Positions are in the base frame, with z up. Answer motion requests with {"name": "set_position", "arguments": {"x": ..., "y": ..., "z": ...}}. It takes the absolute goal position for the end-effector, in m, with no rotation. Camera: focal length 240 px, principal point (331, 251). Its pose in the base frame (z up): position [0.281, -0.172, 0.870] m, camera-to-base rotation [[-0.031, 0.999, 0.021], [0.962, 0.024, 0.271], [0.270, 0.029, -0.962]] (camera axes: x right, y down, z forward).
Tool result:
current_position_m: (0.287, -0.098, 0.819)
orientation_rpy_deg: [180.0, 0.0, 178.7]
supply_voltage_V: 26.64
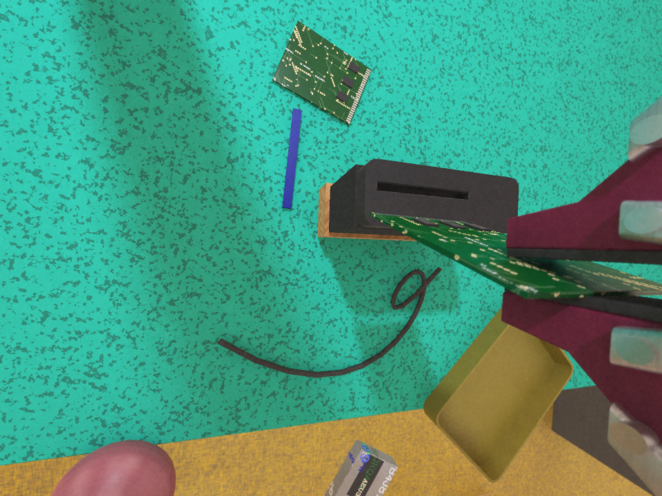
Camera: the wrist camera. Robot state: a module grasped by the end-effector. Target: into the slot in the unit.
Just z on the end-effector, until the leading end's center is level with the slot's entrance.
{"name": "set_position", "arguments": {"x": 0.287, "y": -0.098, "z": 0.809}}
